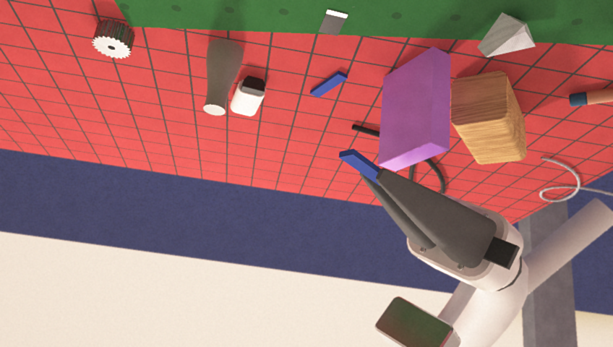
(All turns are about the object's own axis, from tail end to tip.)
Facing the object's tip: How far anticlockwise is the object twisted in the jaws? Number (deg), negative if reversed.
26
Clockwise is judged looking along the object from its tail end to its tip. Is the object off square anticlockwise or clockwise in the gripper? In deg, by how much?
Clockwise, 26°
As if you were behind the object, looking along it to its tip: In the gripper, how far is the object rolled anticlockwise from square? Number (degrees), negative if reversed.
-26
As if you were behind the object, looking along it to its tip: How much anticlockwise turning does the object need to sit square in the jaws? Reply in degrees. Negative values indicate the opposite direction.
26
